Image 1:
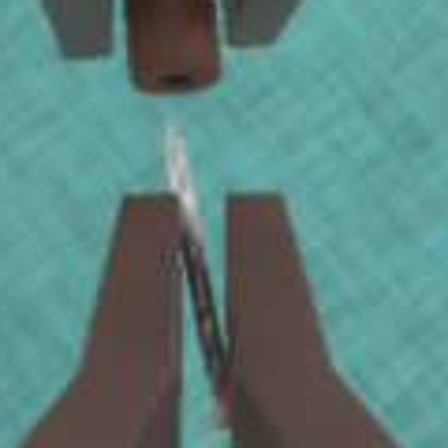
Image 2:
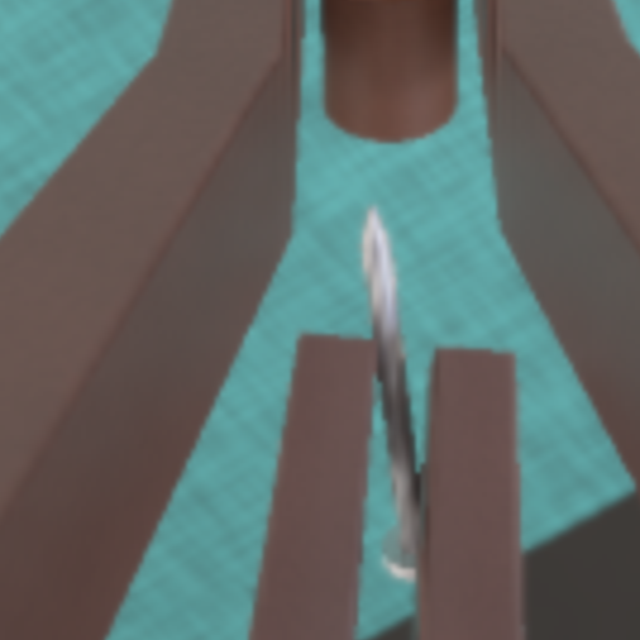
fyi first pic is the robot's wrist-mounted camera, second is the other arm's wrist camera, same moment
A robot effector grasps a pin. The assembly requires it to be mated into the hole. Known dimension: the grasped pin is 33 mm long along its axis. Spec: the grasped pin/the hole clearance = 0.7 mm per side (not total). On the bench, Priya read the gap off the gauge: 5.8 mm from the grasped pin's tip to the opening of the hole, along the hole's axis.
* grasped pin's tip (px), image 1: x=167, y=118
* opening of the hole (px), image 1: x=176, y=80
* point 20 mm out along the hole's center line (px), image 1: x=193, y=255
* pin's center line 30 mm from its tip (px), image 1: x=222, y=402
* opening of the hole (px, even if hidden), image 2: x=390, y=107
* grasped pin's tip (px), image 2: x=371, y=205
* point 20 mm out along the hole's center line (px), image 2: x=393, y=322
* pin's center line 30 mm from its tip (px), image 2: x=411, y=524
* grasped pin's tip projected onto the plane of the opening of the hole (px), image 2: x=370, y=139
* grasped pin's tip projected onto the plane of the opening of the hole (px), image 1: x=163, y=67
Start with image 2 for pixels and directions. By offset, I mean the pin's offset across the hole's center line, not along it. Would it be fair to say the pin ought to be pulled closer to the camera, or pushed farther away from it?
pushed
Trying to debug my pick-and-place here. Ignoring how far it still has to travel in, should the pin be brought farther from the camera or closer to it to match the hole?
Farther
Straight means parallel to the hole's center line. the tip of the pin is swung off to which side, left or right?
left
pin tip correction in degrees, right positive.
5
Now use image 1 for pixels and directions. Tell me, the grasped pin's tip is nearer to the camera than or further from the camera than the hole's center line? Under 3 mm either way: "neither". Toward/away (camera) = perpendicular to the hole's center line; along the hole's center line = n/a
nearer
